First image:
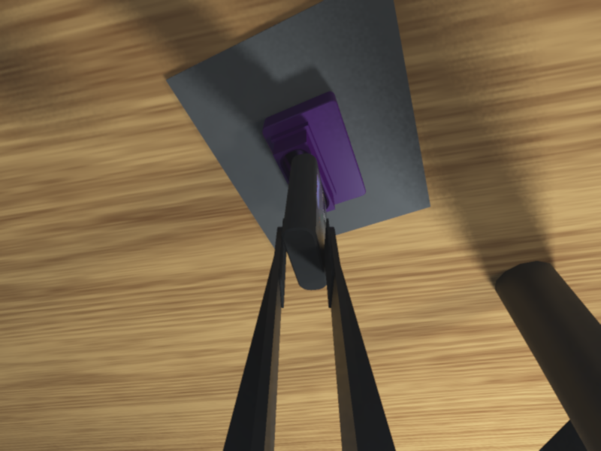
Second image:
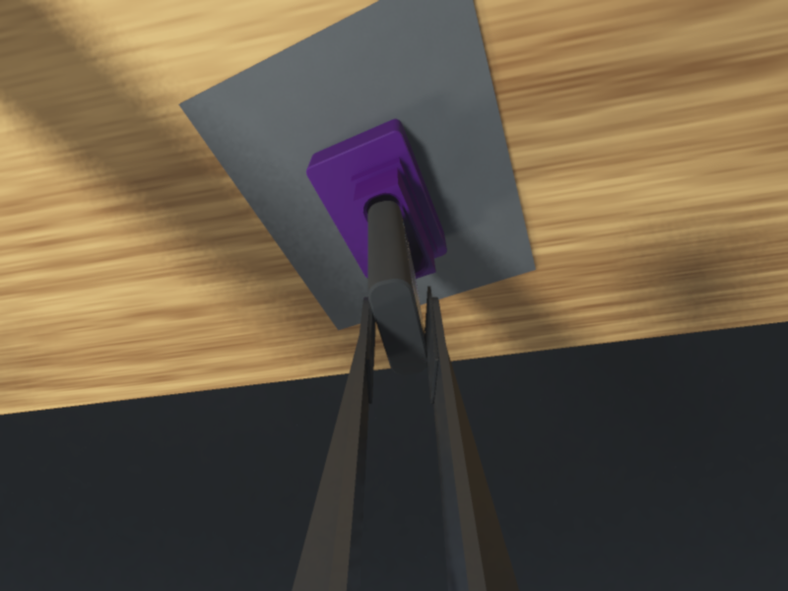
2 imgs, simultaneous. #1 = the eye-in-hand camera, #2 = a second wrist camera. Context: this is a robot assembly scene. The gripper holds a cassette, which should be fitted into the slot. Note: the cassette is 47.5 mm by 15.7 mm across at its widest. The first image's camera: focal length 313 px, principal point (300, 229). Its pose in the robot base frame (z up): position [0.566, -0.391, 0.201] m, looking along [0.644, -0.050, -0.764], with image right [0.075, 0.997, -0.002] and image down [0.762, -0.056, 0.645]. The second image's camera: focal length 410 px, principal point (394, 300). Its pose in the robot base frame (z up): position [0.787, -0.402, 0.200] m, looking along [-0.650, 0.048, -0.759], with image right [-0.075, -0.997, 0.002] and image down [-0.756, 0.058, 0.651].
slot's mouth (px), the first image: (306, 184)
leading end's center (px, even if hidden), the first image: (309, 185)
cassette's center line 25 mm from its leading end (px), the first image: (308, 210)
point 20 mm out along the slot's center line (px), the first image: (306, 201)
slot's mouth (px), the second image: (397, 239)
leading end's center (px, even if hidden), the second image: (392, 244)
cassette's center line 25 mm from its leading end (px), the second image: (395, 272)
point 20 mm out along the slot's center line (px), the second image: (397, 262)
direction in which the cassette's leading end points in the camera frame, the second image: [-0.05, -0.60, 0.80]
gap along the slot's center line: 3.4 mm
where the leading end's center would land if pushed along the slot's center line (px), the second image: (392, 241)
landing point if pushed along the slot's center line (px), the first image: (309, 182)
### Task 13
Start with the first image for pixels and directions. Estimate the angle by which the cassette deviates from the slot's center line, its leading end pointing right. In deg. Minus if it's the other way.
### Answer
+2.9
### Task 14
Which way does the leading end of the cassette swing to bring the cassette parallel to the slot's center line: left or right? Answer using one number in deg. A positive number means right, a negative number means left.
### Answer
-2.9
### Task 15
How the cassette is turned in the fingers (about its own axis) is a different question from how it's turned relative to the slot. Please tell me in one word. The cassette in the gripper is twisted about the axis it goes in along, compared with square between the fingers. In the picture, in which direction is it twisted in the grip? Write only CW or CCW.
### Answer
CCW
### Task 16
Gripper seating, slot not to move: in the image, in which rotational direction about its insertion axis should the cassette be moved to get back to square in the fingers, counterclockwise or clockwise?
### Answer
Clockwise
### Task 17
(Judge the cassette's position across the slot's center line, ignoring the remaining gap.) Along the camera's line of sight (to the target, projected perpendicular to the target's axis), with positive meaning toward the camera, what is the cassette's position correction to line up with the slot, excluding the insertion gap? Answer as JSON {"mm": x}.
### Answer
{"mm": -1.1}
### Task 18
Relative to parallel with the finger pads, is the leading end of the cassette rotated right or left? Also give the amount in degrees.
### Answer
right, 2.9°
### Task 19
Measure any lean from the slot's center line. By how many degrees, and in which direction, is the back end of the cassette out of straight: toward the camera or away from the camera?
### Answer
3.4°, away from the camera
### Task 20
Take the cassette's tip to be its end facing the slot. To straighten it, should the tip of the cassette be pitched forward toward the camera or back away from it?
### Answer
The tip should be pitched back away from the camera.
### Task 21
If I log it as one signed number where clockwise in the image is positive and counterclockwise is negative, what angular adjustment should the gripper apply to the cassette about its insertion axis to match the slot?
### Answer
-10.2°
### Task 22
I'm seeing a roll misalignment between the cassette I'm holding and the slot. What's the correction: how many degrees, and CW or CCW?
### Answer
10.2° CCW
